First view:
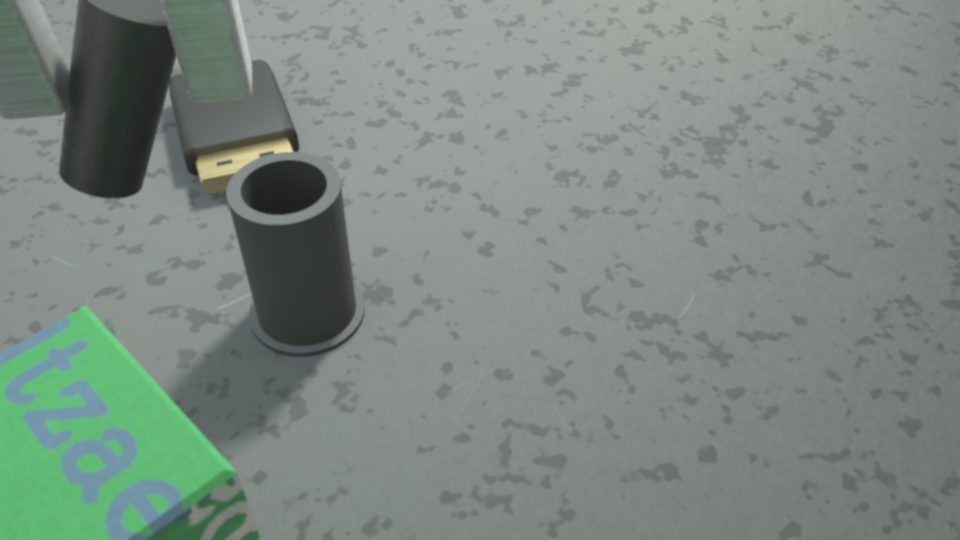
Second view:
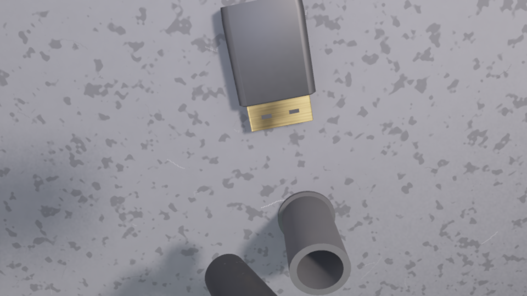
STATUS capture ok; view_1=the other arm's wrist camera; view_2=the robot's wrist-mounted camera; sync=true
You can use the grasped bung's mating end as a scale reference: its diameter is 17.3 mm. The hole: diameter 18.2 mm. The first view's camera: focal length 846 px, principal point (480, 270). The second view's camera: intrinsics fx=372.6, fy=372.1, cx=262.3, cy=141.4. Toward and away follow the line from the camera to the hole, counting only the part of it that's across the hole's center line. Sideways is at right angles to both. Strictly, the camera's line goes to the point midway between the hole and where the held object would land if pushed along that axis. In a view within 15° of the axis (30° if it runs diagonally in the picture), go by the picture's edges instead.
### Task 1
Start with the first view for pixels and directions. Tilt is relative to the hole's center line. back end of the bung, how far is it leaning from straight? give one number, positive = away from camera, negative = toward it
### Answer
+4°
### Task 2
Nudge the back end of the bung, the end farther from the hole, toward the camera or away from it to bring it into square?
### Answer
Toward the camera
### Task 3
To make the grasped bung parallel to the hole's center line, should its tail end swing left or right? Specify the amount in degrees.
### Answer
left, 25 degrees
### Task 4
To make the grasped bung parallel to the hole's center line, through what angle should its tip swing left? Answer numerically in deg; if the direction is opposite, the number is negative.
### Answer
-25
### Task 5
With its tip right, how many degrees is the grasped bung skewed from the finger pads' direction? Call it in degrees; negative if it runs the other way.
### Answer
-23
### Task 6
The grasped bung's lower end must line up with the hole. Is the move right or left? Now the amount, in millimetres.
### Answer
right, 35 mm
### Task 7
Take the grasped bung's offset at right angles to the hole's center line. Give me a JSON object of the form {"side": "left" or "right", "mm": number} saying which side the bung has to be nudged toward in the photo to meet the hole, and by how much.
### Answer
{"side": "right", "mm": 35}
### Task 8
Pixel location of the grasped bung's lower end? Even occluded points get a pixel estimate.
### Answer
(101, 176)
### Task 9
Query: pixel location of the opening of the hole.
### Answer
(284, 186)
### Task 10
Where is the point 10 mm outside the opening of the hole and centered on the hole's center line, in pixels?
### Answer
(276, 148)
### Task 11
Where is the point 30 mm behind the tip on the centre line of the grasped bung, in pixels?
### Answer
(126, 42)
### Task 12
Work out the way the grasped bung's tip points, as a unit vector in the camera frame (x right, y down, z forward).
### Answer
[-0.37, 0.79, 0.49]
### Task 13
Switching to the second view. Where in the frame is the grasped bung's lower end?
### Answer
(225, 274)
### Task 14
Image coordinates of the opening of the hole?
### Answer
(320, 270)
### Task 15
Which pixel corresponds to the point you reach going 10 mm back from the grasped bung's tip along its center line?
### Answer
(235, 287)
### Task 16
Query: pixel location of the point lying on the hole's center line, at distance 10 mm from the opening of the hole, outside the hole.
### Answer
(324, 288)
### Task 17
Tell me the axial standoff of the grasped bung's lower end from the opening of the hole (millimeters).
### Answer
5 mm
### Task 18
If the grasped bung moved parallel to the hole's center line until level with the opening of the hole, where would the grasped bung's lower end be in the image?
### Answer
(226, 265)
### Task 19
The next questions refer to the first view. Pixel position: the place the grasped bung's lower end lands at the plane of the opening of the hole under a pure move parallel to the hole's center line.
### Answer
(109, 195)
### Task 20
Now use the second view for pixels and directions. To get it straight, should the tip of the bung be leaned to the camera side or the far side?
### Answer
Lean it 8° to the camera side.
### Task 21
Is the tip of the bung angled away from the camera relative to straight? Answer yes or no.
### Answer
yes
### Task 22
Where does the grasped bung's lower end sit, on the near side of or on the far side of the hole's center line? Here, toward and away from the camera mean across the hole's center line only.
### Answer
near side
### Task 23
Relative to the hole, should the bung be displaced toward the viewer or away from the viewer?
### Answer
Away from the viewer
